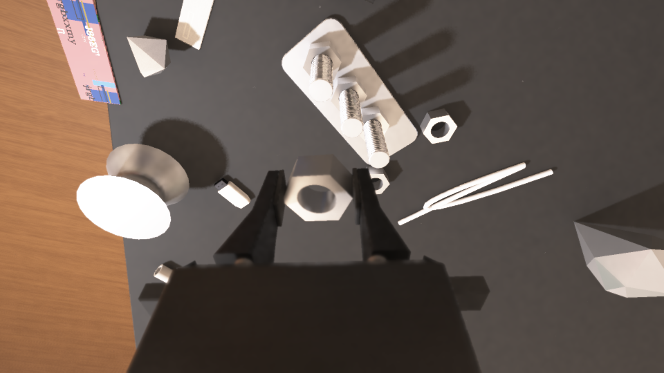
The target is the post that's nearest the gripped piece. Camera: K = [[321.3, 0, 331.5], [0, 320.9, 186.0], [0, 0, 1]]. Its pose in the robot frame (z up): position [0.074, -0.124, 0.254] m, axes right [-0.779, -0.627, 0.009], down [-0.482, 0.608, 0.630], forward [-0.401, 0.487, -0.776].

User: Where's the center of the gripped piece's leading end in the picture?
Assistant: (320, 178)
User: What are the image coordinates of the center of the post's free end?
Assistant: (320, 91)
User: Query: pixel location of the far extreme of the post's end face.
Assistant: (320, 101)
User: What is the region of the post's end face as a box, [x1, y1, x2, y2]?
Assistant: [309, 79, 332, 101]
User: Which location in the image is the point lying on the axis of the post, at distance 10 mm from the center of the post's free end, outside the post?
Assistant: (320, 97)
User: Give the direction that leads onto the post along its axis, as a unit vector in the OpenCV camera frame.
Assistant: [-0.01, -0.63, 0.78]
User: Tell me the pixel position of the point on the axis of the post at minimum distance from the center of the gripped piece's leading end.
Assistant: (317, 169)
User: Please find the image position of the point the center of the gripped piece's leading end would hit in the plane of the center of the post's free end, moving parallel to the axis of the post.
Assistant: (323, 97)
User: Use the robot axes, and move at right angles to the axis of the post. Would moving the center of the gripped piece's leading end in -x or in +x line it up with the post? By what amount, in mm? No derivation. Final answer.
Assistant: +x, 3.9 mm
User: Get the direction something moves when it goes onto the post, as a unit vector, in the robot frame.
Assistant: [0.00, 0.00, -1.00]
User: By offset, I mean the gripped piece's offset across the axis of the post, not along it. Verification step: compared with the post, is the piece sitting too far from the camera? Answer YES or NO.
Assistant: YES
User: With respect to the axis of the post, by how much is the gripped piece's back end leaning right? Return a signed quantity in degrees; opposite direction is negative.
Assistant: -5.8
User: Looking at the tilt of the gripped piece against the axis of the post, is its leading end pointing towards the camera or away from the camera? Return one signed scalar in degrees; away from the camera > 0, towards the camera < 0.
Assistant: -3.6
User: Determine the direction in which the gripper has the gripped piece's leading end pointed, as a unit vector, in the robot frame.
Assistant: [-0.05, -0.11, -0.99]
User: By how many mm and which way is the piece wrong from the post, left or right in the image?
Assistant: 1.6 mm right
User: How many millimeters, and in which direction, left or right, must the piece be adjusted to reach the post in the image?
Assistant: 1.6 mm, left
